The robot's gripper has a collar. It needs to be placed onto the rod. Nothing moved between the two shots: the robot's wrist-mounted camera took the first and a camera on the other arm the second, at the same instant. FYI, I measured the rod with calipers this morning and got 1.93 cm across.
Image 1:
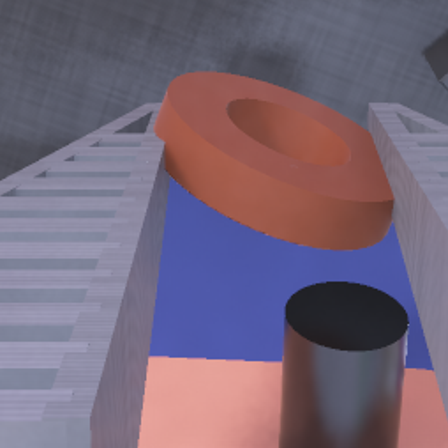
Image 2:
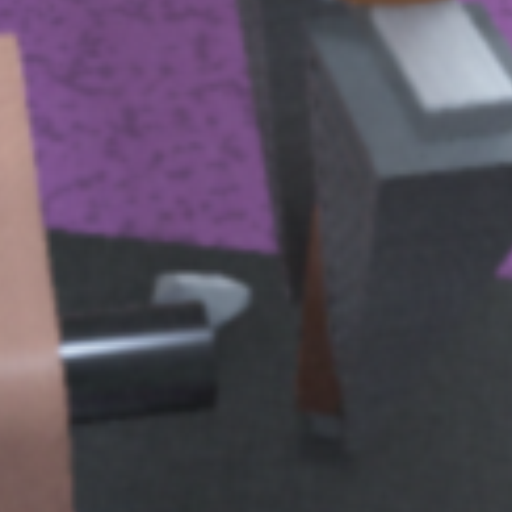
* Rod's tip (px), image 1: (346, 314)
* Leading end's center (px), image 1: (269, 176)
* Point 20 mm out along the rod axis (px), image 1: (354, 196)
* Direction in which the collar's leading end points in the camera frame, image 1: [-0.35, 0.90, 0.25]
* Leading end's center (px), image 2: (305, 305)
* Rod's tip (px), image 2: (207, 353)
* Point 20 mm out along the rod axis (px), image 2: (317, 341)
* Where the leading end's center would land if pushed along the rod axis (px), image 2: (194, 317)
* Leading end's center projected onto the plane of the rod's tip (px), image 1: (265, 299)
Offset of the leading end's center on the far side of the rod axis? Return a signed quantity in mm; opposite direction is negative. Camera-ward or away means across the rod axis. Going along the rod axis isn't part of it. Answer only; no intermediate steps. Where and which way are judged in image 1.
2.5
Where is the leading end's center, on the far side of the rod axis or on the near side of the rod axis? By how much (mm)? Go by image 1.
2.5 mm to the far side
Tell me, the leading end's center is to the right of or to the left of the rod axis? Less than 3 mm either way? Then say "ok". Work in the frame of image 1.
Left
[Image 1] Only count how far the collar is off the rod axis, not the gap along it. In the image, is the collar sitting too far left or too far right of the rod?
Left
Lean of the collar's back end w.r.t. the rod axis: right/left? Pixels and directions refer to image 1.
Right
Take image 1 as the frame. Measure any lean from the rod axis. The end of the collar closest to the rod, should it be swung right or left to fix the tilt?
It should be swung right.
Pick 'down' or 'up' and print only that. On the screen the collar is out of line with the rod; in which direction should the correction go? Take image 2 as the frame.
down
